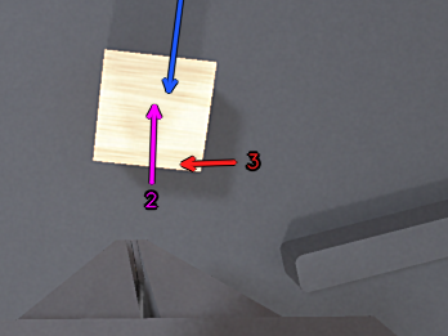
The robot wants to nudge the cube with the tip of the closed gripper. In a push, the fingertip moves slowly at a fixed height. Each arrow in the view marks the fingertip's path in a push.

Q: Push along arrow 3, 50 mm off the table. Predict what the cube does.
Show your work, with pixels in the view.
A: The push goes from (234, 162) to (183, 164).
In the view, it goes mostly left.
The center of mass is at (147, 108). Projected to the push's height, it's at (152, 111).
The push's line passes below the center of mass.
Pushing left, below the center of mass, turns it clockwise.
Answer: It slides, and turns clockwise by about 15° (seen from above).
